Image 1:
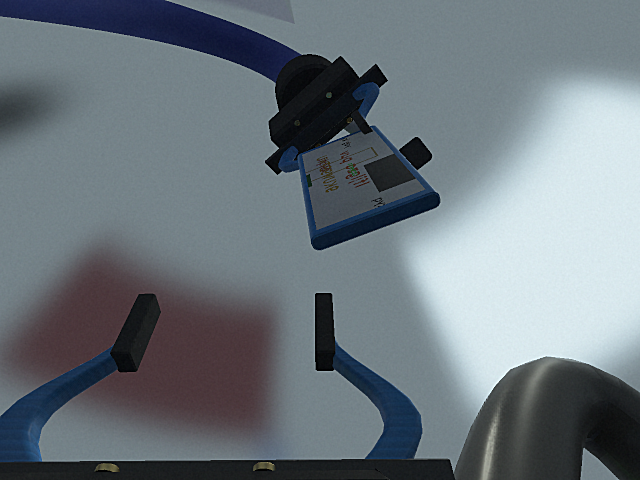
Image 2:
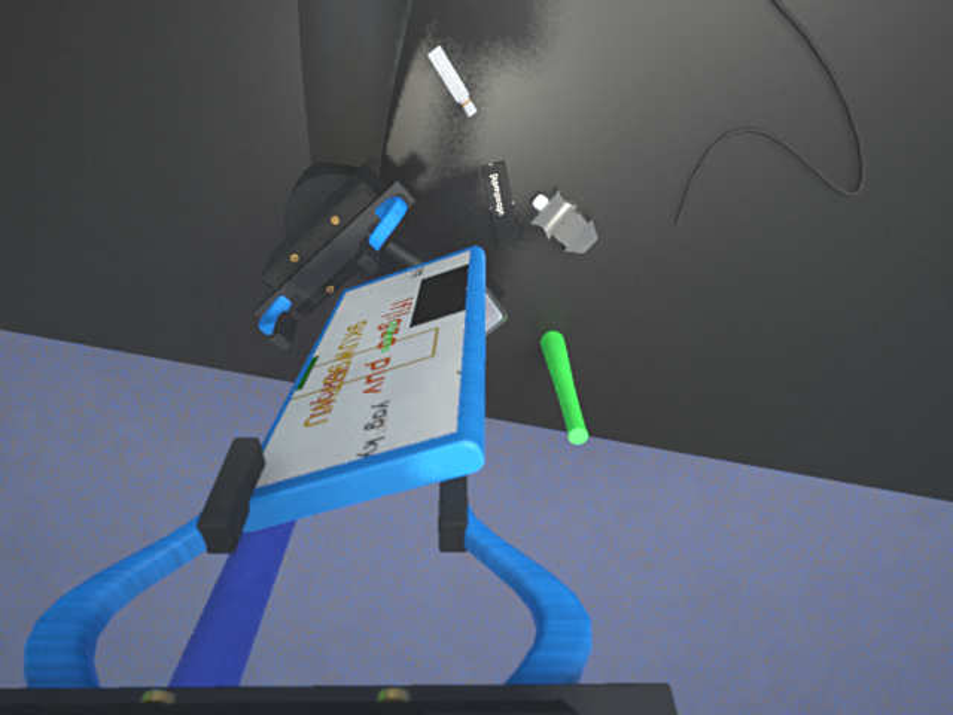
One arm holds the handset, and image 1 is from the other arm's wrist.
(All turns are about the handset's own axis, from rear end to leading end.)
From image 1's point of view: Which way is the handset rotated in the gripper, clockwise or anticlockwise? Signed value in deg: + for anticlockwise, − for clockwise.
-20
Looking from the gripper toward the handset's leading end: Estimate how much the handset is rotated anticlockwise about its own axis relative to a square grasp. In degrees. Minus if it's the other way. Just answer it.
20
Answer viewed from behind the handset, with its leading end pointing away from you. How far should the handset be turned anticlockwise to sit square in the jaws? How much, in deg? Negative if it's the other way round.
-20
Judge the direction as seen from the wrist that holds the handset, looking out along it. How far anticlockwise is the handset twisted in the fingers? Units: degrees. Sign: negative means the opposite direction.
20
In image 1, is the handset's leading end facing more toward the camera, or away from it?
toward
